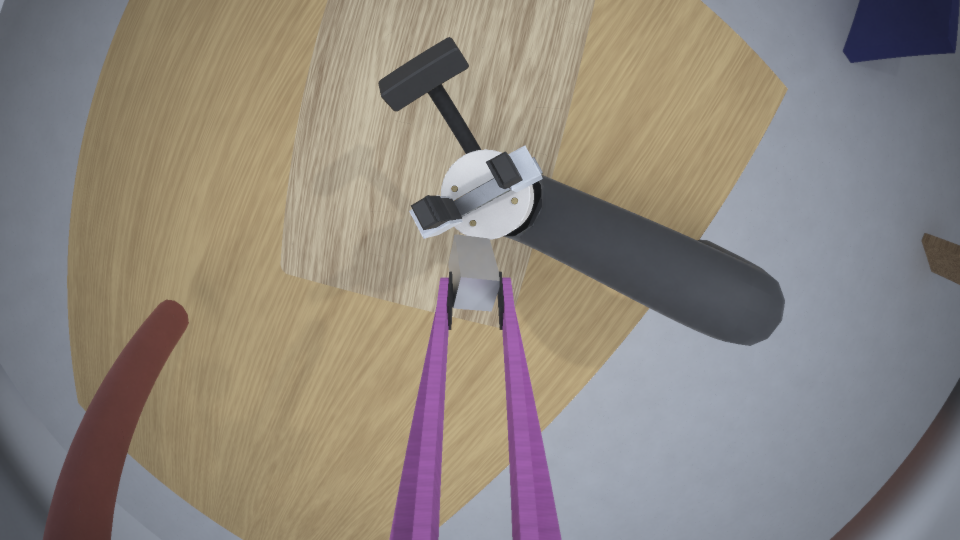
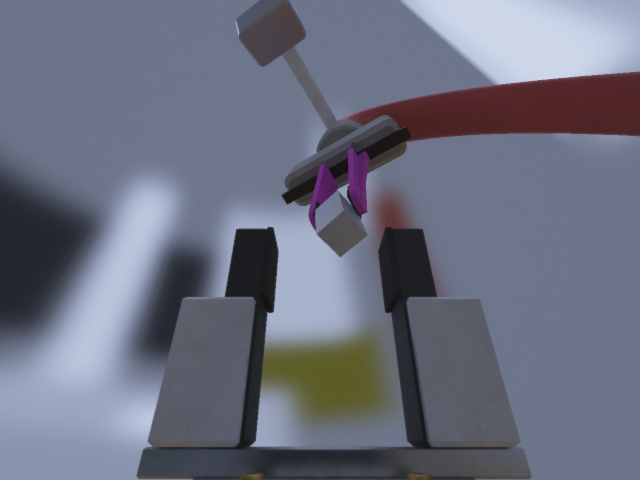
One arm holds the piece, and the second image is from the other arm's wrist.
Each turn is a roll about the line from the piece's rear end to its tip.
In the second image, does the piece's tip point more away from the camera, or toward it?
toward
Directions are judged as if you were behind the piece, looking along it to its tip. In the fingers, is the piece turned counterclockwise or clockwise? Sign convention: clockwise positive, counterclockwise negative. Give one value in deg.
12
